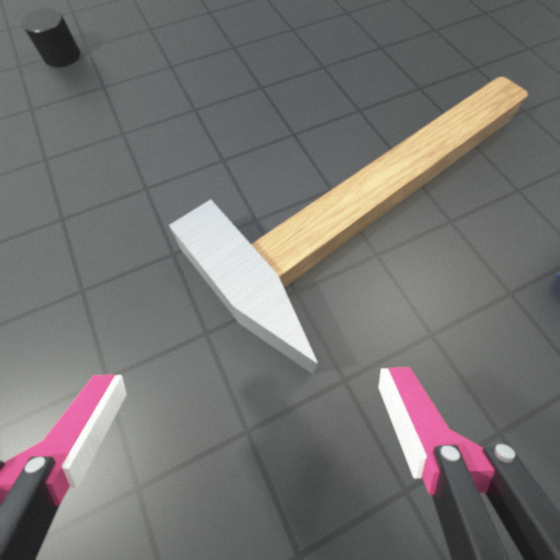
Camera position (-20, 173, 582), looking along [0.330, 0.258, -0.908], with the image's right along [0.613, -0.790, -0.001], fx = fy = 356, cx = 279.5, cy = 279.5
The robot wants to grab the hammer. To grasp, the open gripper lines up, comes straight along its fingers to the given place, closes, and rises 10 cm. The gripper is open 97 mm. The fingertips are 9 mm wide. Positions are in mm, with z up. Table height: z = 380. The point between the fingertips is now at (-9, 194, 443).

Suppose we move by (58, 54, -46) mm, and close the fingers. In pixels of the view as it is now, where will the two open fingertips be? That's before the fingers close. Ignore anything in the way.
(168, 258) and (332, 254)

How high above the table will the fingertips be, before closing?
17 mm

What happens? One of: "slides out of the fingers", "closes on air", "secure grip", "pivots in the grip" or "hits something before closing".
pivots in the grip

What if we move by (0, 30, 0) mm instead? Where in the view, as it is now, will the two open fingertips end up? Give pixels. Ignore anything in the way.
(73, 336) and (315, 330)

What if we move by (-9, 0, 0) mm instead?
(106, 404) and (367, 397)

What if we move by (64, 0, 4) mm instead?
(234, 261) and (460, 256)
